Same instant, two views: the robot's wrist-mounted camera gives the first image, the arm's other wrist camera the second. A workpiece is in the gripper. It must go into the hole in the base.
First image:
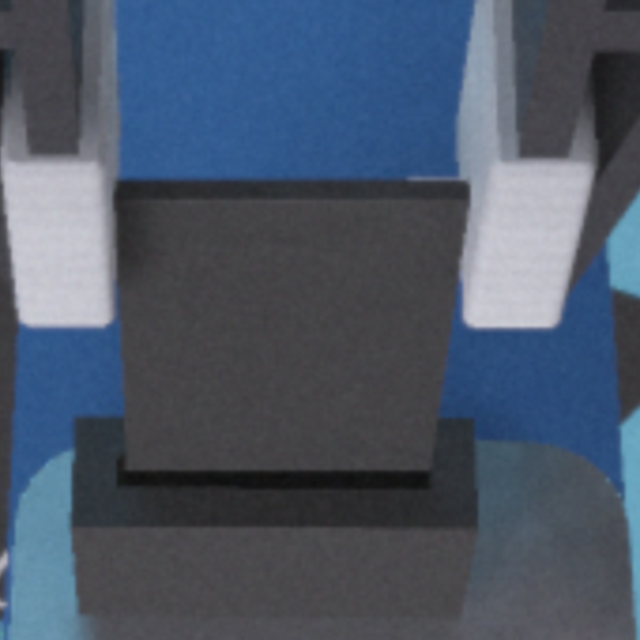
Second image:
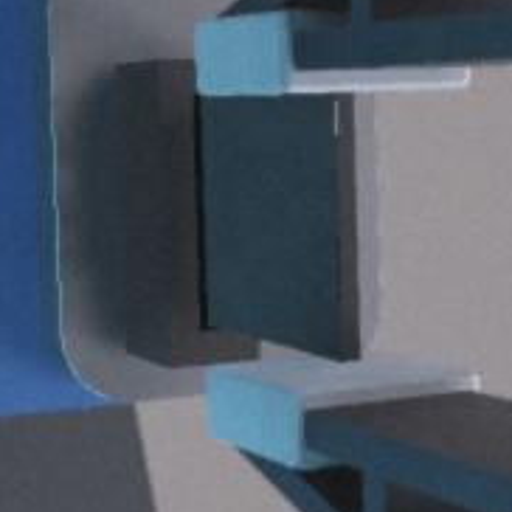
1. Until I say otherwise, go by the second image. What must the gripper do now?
It's lined up and straight, so guide it straight in.
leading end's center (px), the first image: [278, 460]
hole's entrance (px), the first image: [273, 471]
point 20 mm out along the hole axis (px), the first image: [282, 314]
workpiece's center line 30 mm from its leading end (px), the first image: [290, 208]
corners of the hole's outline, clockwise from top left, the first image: [117, 454], [430, 455], [431, 489], [116, 487]
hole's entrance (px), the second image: [210, 212]
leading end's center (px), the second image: [213, 210]
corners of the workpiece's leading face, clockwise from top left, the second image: [200, 95], [219, 95], [226, 323], [207, 324]
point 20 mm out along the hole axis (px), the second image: [287, 222]
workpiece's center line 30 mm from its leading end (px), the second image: [338, 226]
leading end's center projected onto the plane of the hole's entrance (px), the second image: [208, 209]
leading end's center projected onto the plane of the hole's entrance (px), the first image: [277, 470]
